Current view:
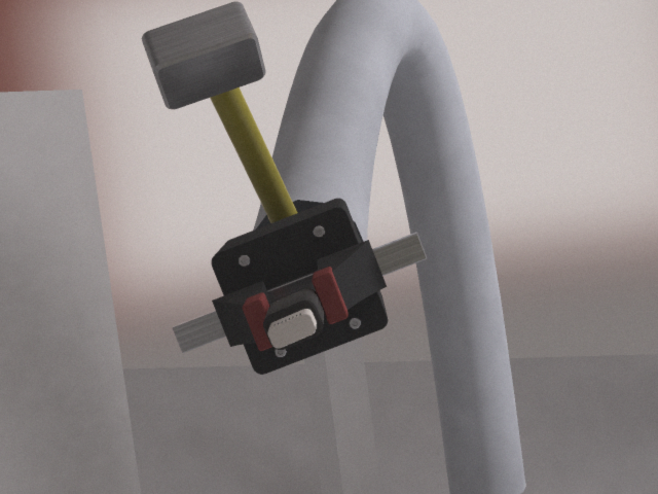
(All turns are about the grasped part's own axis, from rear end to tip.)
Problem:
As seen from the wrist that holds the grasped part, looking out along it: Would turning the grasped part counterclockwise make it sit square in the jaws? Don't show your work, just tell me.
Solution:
Yes

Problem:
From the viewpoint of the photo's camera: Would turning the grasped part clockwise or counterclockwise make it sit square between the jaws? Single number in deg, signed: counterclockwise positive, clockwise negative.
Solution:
-2.1

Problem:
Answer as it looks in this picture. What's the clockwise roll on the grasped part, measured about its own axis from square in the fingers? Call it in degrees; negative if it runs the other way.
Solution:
-2.1

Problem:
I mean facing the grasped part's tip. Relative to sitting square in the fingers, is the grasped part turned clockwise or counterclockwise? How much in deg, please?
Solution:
Counterclockwise, 2.1°
